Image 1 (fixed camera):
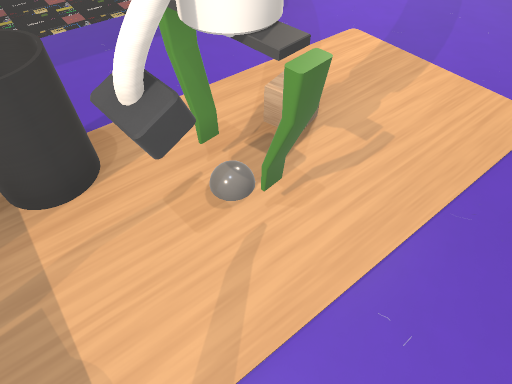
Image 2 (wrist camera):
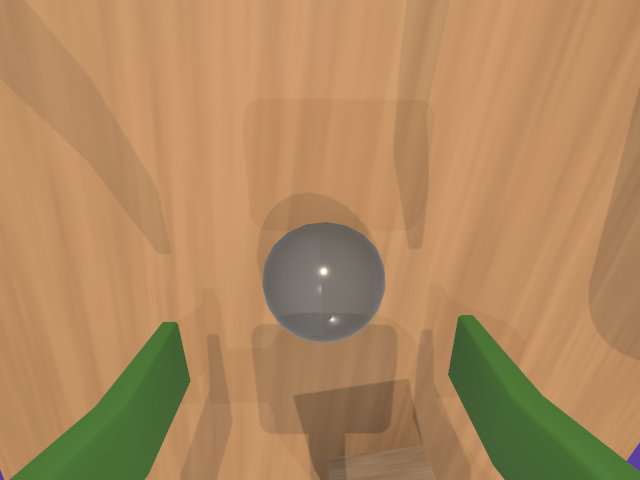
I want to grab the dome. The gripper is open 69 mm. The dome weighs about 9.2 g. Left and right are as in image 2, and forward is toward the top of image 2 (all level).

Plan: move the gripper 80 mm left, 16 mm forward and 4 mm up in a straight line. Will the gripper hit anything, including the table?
No.
